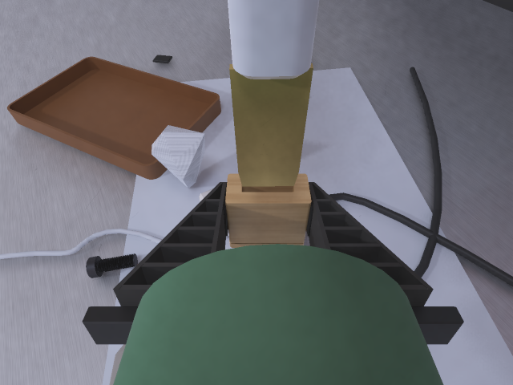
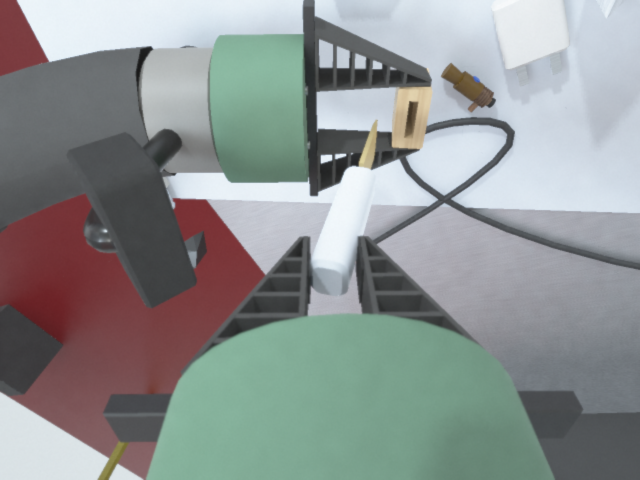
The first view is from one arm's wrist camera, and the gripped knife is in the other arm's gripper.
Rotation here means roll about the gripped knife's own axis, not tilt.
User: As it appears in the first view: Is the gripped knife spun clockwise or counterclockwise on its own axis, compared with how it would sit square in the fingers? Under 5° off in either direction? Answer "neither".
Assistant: neither
